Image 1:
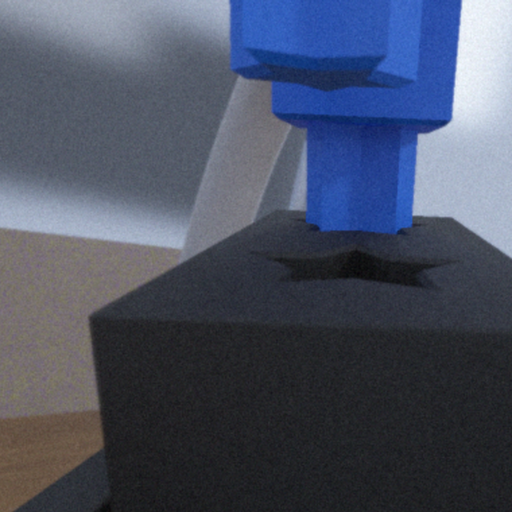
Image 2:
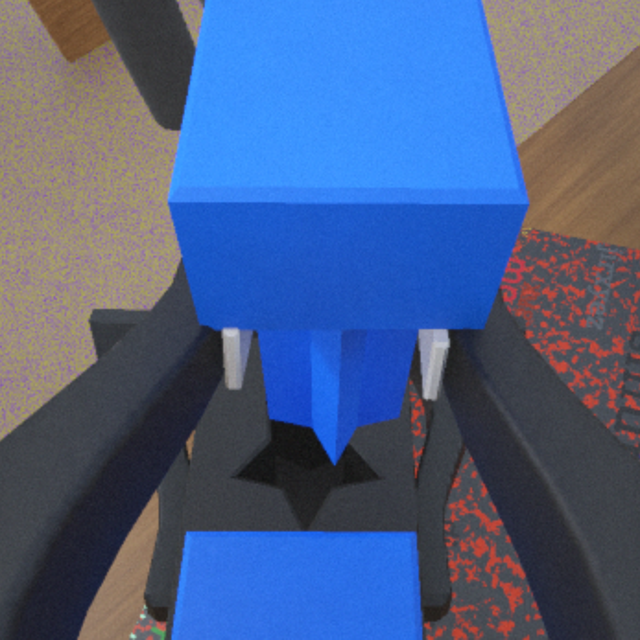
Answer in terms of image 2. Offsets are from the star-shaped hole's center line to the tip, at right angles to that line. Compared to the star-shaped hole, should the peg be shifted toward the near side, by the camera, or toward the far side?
Toward the near side, 1.3 mm.
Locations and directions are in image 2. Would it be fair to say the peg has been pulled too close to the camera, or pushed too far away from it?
pushed
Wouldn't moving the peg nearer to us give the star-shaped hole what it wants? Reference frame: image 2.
Yes
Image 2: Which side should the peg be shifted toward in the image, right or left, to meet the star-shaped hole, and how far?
Left, 4.8 mm
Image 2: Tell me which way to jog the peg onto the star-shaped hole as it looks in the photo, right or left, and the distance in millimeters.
Left, 4.8 millimeters
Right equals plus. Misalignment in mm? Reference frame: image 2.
4.8 mm
